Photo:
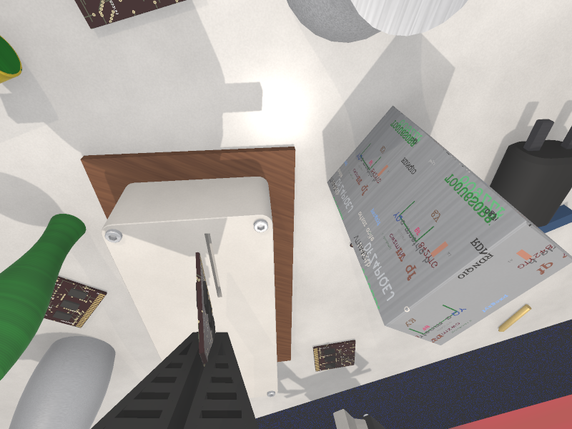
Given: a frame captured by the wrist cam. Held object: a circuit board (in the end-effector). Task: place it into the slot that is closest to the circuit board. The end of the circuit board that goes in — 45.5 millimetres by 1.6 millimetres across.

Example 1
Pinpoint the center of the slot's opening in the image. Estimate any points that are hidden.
[214, 268]
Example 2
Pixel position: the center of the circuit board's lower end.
[204, 283]
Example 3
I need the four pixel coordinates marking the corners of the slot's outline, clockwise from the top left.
[204, 233], [209, 233], [222, 297], [217, 297]
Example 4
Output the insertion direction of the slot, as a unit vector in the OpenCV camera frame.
[-0.12, -0.59, 0.80]
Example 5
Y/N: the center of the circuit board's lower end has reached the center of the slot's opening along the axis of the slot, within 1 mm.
no
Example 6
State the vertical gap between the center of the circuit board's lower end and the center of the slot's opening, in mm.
14.8
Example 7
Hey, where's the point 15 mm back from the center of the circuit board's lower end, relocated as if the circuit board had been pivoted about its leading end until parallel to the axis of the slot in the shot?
[200, 312]
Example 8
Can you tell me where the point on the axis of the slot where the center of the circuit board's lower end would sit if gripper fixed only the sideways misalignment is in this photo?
[211, 292]
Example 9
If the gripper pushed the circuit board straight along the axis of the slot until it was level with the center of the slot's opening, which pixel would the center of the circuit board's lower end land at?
[208, 259]
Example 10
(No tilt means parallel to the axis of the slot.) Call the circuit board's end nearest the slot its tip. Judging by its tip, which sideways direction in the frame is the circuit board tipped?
Left
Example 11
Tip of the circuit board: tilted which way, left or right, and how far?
8.9° to the left
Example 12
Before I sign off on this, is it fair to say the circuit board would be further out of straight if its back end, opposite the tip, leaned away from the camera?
Yes
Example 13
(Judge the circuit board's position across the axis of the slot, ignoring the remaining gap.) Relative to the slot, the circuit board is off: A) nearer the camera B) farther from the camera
A
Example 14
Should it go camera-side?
No.
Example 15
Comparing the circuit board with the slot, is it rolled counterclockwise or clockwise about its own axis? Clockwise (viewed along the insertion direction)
clockwise
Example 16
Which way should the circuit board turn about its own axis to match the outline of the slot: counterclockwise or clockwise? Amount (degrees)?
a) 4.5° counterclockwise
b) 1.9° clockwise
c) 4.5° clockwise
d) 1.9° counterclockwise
d
